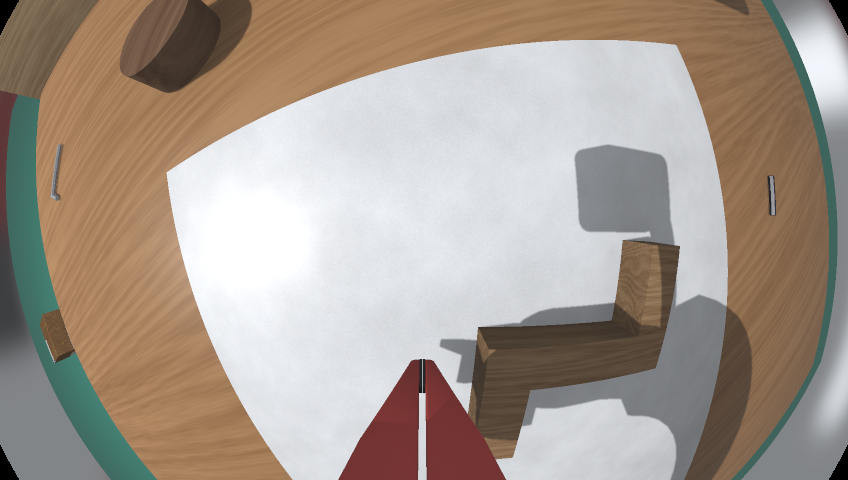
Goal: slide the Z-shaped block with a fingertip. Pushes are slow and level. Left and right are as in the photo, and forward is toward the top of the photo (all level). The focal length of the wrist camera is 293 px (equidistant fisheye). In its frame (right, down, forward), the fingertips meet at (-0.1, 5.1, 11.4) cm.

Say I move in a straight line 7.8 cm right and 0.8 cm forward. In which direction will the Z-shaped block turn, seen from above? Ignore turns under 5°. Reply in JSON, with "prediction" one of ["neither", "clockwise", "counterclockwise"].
{"prediction": "clockwise"}
